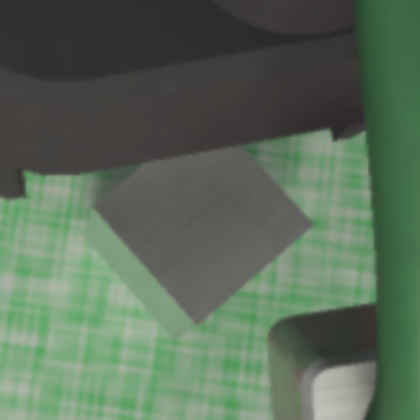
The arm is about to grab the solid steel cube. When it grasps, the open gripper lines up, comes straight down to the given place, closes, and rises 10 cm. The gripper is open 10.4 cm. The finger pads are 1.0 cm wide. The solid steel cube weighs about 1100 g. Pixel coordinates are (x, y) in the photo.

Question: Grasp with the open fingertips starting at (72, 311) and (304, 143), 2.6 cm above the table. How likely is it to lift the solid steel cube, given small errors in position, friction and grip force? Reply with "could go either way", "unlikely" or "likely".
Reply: likely
